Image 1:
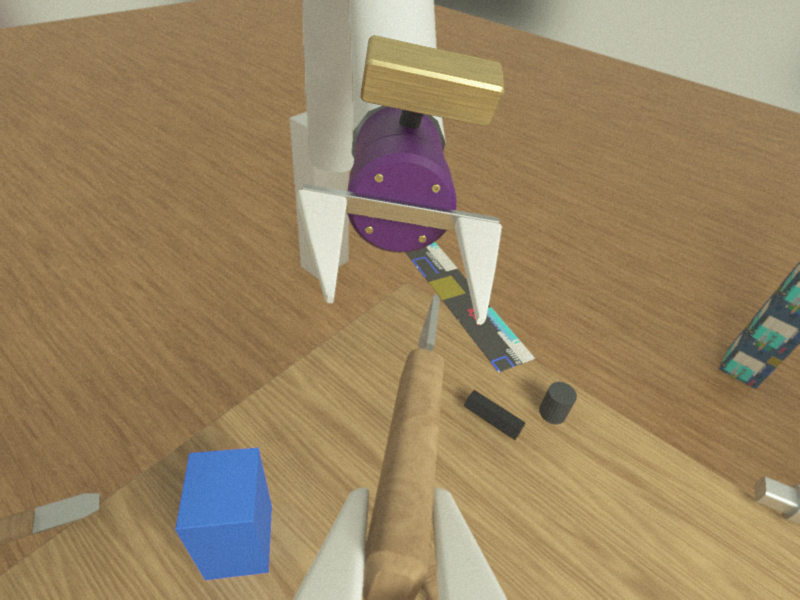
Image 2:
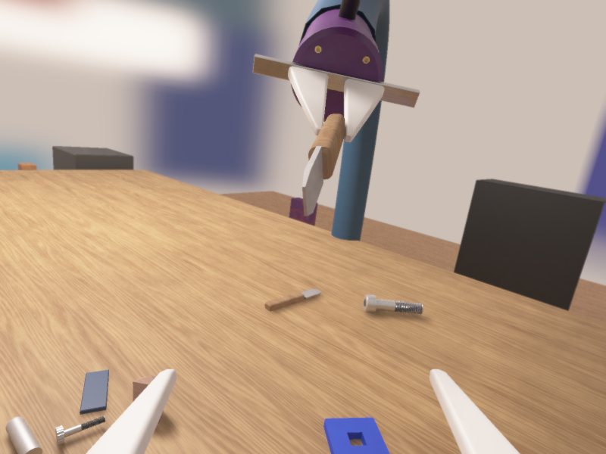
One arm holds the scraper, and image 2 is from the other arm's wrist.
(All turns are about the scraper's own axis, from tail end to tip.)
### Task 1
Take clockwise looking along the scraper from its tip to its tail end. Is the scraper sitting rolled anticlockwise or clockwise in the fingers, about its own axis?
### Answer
anticlockwise
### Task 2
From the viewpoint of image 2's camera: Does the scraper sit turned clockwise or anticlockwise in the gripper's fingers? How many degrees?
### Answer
anticlockwise, 15.2°
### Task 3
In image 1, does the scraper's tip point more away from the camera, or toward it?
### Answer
away
